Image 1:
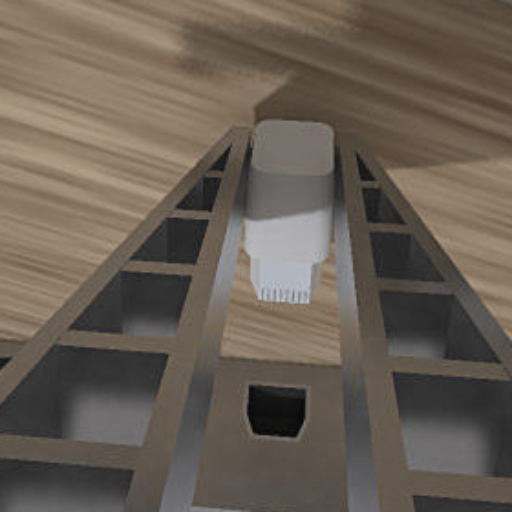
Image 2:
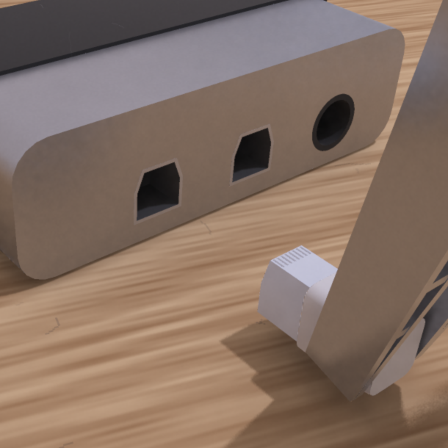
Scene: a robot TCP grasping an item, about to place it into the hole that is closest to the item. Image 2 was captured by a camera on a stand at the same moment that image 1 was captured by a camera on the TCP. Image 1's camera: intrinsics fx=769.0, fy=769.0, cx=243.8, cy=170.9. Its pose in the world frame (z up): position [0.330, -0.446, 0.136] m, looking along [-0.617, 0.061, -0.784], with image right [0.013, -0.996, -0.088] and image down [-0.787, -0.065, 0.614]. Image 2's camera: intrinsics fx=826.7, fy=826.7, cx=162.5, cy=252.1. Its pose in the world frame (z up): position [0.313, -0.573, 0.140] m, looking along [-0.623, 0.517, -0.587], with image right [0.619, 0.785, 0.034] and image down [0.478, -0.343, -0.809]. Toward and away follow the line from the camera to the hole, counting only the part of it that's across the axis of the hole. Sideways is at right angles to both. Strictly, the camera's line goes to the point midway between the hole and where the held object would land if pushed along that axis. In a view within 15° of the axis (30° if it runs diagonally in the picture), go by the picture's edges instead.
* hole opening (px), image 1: (276, 410)
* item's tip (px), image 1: (285, 277)
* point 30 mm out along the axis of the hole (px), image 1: (281, 335)
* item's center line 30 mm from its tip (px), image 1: (292, 170)
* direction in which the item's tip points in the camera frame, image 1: [-0.01, 0.79, 0.62]
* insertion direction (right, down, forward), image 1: [-0.01, 0.79, 0.62]
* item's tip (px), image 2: (281, 276)
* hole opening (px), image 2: (158, 190)
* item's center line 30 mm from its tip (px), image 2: (376, 342)
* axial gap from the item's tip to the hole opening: 49.4 mm
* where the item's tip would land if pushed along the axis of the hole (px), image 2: (158, 190)
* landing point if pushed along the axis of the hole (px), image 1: (276, 410)
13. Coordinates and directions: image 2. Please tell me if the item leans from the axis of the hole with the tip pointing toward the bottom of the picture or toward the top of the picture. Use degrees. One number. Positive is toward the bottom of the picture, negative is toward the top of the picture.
0
